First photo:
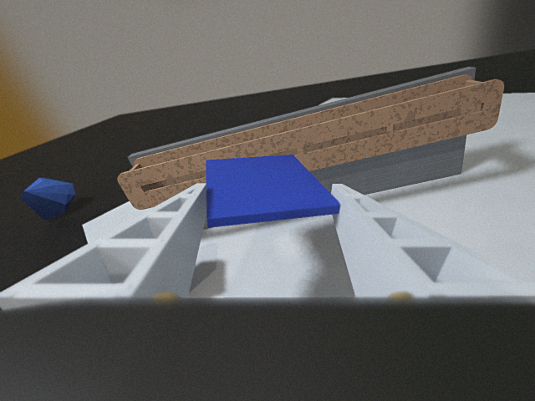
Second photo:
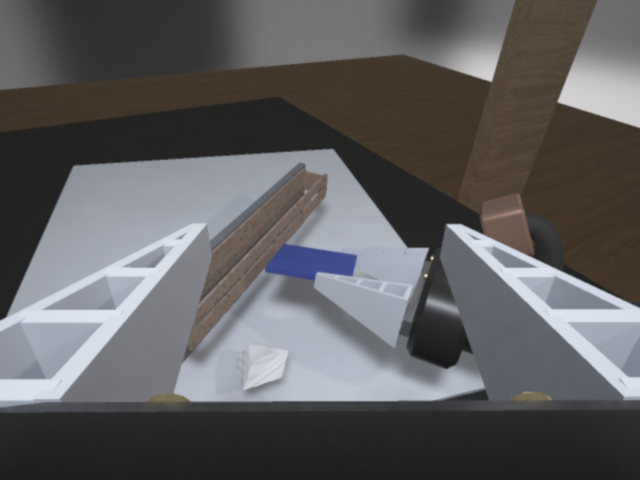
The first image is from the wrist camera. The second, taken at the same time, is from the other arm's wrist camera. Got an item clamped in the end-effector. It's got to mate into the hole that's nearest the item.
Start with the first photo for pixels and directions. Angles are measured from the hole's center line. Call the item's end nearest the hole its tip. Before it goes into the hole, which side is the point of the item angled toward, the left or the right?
It's angled toward the left.
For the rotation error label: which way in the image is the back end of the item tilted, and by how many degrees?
Right, 11°
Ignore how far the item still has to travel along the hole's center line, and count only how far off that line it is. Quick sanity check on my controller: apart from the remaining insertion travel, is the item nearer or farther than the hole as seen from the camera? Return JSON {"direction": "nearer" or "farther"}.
{"direction": "nearer"}
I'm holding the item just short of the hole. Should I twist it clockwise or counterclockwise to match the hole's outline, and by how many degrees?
Counterclockwise, 15 degrees.
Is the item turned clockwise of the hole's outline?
Yes.
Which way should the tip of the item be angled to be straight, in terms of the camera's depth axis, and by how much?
Toward the camera, 4°
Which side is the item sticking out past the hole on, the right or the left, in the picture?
left
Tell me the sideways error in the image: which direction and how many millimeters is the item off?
Left, 4.3 mm
